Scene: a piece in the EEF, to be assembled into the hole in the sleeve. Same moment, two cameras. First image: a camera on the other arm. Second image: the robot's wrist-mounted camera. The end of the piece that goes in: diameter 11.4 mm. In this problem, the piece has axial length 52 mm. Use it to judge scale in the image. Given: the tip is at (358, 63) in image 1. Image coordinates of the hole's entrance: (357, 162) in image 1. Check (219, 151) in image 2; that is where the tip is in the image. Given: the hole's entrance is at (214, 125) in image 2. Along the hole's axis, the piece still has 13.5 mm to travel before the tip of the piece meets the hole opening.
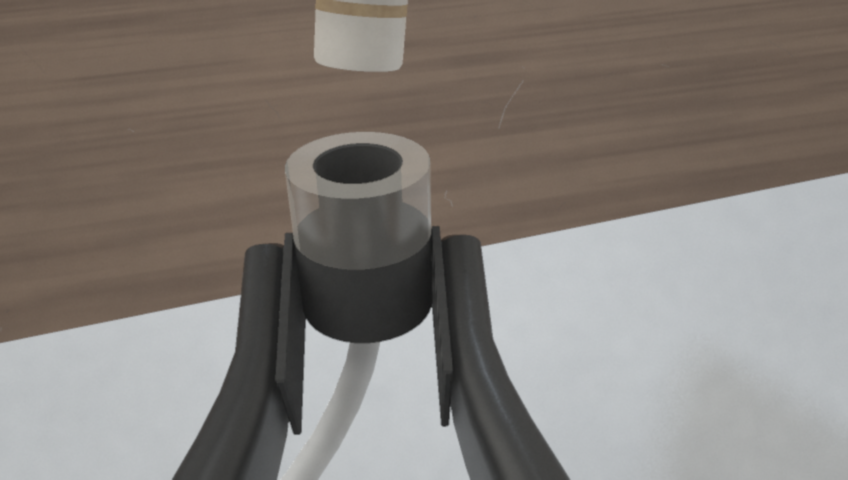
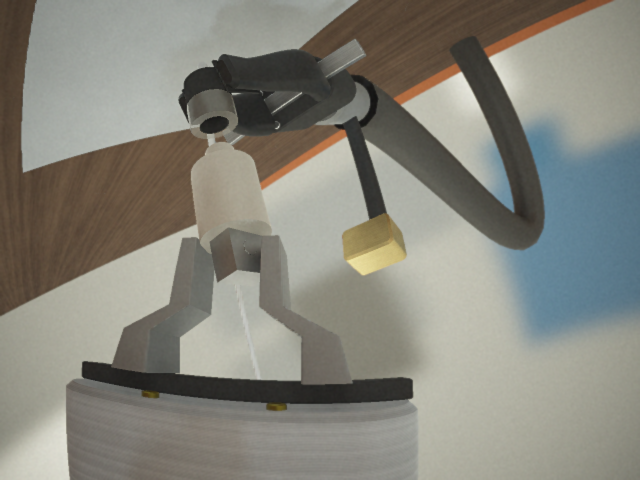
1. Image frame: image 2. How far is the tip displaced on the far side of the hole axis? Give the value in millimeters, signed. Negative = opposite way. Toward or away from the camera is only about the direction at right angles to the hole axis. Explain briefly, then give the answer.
Image 2: tip at (219, 151), hole at (214, 125)
Image 1: tip at (358, 63), hole at (357, 162)
Let g be the gap along the axis, d the offset away from image 2's camera, and s the offset to the right in image 2
s ≈ -0.3 mm
In image 2 it looks 10.4 mm out along the axis: 0.83 g + 0.55 d = 10.4
In image 1 it looks 12.6 mm out along the axis: 0.89 g - 0.32 d - 0.32 s = 12.6
Solving: g = 13.5 mm, d = -1.5 mm
=> -1.5
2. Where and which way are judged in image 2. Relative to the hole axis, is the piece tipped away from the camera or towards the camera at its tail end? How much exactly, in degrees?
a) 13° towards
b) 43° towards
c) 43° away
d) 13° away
a
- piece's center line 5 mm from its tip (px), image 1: (360, 24)
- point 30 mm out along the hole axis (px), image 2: (229, 191)
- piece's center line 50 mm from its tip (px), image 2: (244, 273)
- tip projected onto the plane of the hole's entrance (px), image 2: (213, 123)
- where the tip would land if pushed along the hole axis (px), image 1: (364, 157)
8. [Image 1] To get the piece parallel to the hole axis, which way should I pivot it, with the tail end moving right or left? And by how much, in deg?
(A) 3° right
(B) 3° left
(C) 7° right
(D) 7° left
D
